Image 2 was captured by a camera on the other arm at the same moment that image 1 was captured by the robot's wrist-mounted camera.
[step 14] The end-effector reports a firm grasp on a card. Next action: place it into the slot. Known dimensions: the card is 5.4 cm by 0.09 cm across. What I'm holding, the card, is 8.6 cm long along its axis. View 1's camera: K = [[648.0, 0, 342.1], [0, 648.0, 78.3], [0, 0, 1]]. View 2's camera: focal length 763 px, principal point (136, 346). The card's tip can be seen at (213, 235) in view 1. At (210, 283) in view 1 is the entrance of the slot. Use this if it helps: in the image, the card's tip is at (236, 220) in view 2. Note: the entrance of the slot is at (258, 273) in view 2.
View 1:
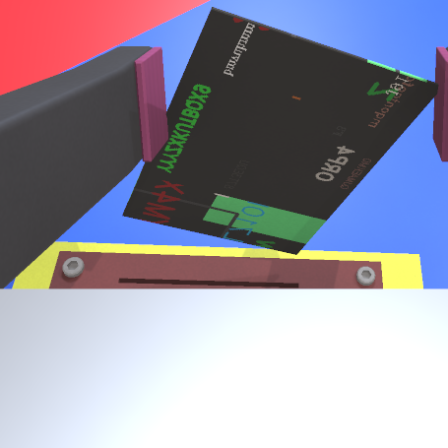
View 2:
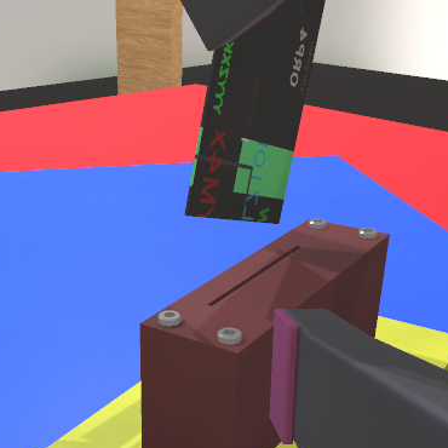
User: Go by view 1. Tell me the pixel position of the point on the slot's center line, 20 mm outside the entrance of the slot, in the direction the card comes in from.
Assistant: (209, 252)
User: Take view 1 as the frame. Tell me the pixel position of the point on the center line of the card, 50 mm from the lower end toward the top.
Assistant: (273, 142)
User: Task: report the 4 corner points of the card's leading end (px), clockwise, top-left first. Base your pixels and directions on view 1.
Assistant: (127, 214), (292, 251), (292, 254), (126, 217)
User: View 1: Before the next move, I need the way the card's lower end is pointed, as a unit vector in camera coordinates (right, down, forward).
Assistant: [-0.43, 0.62, 0.66]
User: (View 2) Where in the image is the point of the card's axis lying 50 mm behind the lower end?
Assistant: (271, 39)
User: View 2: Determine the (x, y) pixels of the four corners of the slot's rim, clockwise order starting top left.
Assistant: (208, 303), (295, 246), (300, 247), (213, 305)
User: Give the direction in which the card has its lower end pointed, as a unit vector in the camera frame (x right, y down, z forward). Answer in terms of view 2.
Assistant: [-0.16, 0.96, 0.23]
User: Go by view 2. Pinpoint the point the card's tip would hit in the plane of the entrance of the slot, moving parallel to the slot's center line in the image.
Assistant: (234, 267)
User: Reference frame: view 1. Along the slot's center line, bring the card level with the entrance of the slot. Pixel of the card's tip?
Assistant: (213, 258)
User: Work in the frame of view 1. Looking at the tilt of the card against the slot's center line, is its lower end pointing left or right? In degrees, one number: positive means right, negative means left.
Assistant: -18
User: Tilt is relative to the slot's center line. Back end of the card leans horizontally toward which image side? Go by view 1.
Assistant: Right
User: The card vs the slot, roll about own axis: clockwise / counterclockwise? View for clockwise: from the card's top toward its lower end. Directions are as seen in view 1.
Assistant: clockwise
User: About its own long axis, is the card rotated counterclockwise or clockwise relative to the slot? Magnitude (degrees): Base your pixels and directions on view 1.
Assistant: clockwise, 2°
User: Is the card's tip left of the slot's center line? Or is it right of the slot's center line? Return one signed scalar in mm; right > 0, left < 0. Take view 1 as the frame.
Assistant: 1
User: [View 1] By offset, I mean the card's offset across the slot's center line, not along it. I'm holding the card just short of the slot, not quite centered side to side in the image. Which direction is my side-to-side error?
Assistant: Rightward.
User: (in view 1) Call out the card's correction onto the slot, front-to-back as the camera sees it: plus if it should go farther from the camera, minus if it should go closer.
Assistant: -8 mm
